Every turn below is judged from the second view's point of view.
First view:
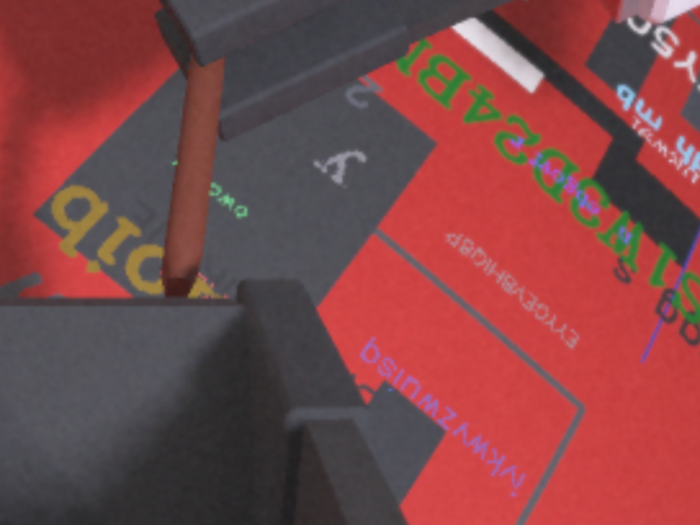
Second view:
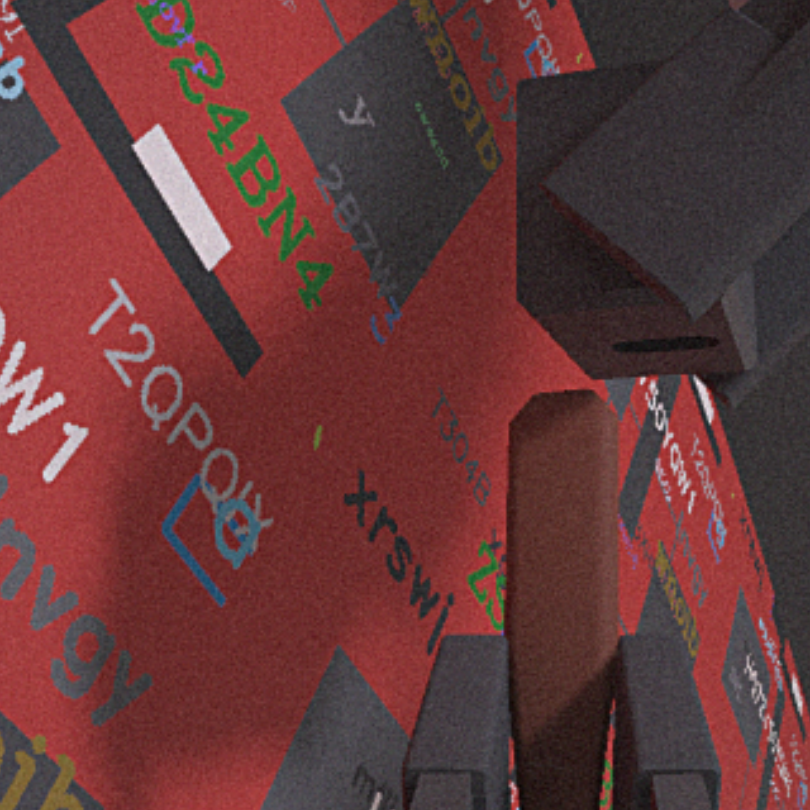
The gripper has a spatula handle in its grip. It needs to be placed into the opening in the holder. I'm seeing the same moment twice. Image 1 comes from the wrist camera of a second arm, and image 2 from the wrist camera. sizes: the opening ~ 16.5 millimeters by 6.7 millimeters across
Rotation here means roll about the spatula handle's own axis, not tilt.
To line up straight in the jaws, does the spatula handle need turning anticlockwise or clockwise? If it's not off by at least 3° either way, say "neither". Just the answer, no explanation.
Clockwise
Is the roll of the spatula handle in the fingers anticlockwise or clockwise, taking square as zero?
Anticlockwise
